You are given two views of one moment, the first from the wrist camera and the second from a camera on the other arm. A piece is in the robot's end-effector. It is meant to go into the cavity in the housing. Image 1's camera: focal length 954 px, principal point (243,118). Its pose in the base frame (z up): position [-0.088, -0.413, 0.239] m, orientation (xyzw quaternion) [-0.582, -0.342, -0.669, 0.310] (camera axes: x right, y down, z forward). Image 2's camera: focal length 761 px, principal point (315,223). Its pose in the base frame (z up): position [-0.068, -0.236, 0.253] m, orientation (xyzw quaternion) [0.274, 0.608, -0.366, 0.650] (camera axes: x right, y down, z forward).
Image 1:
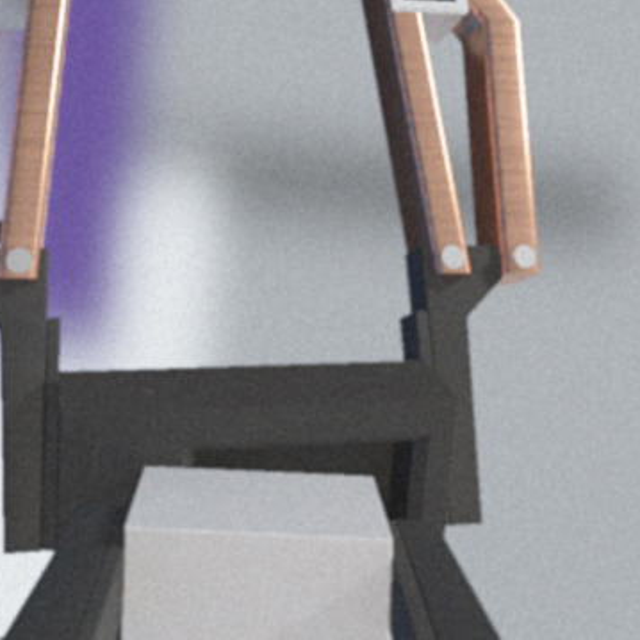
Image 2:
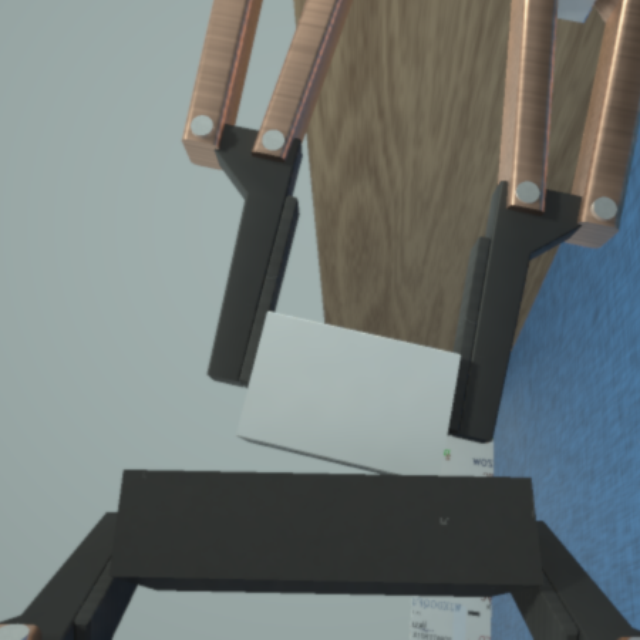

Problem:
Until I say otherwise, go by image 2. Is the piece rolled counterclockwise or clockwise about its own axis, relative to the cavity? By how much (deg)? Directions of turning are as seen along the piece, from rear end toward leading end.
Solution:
0.0°
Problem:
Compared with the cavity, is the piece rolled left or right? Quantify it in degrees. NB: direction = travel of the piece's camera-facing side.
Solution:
0.0°
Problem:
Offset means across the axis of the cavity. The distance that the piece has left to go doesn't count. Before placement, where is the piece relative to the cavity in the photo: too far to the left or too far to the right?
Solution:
It's too far to the right.
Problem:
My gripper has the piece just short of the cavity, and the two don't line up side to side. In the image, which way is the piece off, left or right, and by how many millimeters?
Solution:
Right, 9 mm
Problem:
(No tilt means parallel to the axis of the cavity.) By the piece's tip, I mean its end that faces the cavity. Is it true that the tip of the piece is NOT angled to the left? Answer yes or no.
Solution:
no
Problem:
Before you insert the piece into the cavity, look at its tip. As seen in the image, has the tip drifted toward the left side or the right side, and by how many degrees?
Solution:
The left side, 11.9 degrees
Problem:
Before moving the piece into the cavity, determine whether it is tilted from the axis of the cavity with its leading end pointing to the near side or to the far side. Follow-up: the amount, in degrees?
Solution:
far side, 10.2°
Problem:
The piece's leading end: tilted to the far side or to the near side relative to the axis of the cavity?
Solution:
far side
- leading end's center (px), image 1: (256,542)
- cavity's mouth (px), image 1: (304,518)
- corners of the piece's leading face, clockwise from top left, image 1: (145,466), (372,476), (367,619), (140,608)
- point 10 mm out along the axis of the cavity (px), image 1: (319,555)
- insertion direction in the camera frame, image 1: [-0.18, -0.18, 0.97]
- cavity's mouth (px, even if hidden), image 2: (284,493)
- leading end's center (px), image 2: (335,461)
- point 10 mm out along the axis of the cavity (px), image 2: (286,438)
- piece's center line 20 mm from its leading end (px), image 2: (357,359)
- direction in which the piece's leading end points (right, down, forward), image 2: [-0.23, 0.92, -0.31]
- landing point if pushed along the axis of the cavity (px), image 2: (335,493)
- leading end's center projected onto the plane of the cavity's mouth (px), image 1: (249,521)
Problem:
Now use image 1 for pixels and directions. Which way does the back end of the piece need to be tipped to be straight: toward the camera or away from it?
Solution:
The back end needs to be tipped away from the camera.
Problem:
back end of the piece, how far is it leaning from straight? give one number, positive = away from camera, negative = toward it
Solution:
-13.8°
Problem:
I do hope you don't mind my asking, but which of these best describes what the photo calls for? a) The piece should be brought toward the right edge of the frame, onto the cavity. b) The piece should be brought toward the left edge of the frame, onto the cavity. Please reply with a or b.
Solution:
a
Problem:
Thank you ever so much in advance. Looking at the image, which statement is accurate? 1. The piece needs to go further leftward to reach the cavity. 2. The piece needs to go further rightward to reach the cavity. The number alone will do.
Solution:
2
